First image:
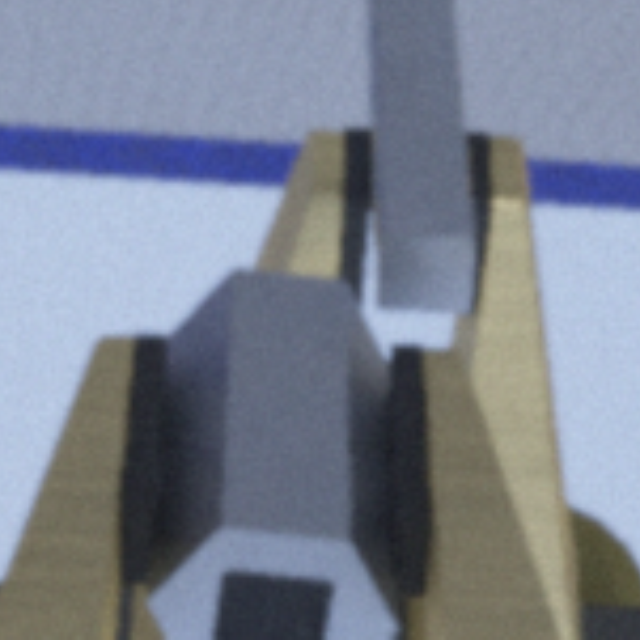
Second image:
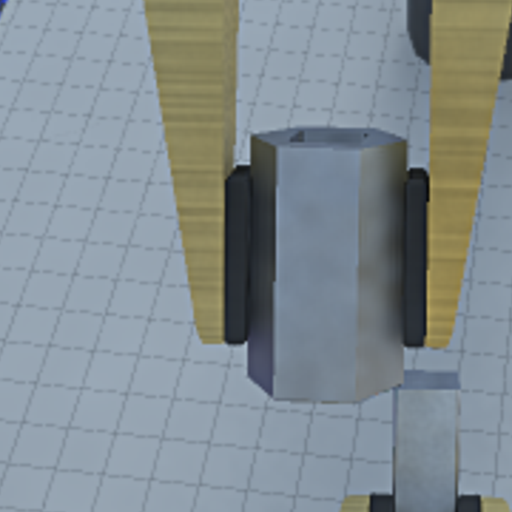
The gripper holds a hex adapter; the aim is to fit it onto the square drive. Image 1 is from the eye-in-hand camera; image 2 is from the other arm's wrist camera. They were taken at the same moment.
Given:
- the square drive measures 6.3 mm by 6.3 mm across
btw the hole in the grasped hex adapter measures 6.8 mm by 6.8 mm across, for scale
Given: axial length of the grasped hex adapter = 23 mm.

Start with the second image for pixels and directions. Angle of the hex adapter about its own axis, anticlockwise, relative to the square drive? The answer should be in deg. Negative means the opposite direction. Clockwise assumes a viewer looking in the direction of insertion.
-5
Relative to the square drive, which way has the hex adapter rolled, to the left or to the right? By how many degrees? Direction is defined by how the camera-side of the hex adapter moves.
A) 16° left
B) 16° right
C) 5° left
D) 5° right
C
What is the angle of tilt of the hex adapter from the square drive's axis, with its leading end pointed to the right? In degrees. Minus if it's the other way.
0
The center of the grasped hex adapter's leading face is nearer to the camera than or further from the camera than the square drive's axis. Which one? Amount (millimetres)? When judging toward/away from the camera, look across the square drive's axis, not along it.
nearer, 5.3 mm
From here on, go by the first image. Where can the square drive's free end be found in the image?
(425, 275)
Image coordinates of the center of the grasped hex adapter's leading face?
(277, 345)
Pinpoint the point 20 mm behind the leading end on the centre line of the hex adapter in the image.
(273, 573)
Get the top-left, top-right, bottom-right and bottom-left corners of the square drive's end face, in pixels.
(379, 235), (475, 238), (470, 314), (375, 310)
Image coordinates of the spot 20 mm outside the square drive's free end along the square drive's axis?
(438, 497)
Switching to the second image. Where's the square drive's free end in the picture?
(427, 379)
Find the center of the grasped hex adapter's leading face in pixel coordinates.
(324, 382)
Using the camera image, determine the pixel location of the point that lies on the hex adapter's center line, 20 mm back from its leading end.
(328, 172)
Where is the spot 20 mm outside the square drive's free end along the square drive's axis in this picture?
(431, 176)
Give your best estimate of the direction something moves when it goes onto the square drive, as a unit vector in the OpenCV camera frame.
[-0.02, 1.00, 0.05]
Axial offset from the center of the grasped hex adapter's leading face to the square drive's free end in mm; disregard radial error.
1.2 mm
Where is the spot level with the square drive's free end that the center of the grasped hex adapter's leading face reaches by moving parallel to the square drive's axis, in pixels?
(324, 395)
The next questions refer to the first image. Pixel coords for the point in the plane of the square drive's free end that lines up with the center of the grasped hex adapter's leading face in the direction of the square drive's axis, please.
(277, 333)
